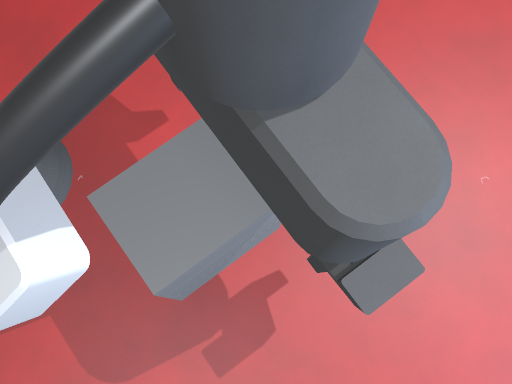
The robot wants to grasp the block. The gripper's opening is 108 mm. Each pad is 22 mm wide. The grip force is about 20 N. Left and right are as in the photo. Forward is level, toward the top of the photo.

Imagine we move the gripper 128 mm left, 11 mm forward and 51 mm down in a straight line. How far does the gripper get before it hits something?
About 43 mm
